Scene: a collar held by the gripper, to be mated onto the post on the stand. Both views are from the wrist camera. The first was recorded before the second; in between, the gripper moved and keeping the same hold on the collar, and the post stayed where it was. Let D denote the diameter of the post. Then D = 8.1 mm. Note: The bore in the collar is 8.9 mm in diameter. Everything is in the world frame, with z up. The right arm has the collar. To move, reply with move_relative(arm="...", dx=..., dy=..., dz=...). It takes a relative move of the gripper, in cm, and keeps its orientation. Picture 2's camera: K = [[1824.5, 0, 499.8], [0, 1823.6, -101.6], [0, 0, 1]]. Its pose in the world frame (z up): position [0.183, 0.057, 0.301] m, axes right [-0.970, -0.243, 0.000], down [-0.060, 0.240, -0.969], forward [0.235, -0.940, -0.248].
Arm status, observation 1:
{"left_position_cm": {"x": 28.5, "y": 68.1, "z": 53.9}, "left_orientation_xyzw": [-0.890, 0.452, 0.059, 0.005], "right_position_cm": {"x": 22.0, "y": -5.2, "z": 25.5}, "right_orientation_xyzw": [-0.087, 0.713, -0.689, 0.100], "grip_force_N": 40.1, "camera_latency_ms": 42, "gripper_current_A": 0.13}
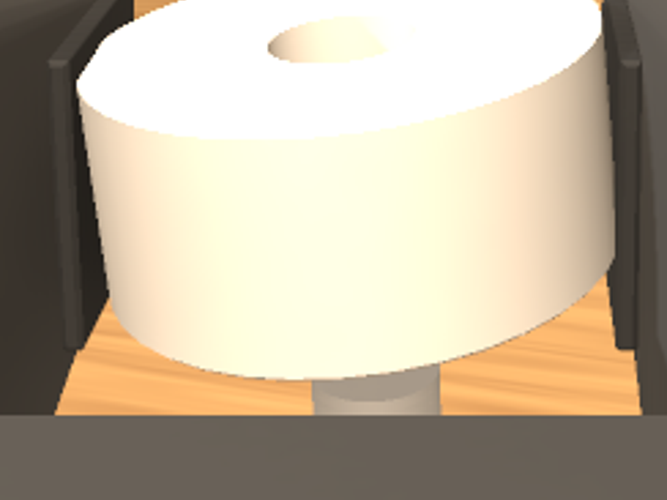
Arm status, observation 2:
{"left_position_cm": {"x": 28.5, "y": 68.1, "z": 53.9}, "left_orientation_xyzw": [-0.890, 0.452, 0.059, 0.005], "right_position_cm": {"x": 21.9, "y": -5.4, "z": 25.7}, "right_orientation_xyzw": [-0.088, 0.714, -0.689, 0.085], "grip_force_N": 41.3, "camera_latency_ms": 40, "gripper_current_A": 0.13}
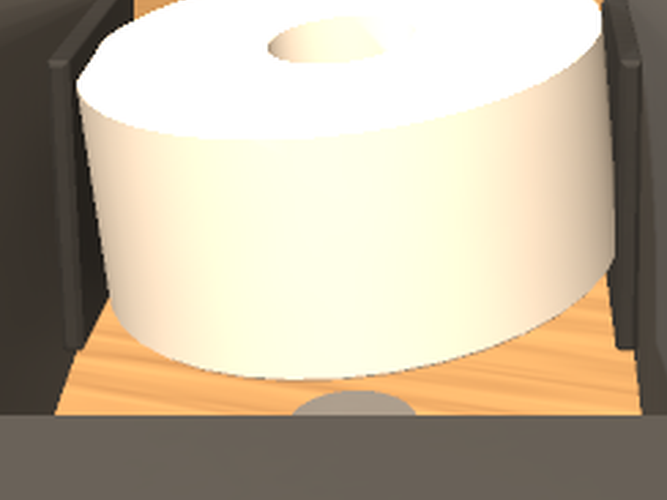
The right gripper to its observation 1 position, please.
move_relative(arm="right", dx=0.1, dy=0.2, dz=-0.2)
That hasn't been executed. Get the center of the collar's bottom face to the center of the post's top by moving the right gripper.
move_relative(arm="right", dx=0.0, dy=0.2, dz=-1.0)
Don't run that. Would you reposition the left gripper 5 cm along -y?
move_relative(arm="left", dx=0.0, dy=-5.0, dz=0.0)
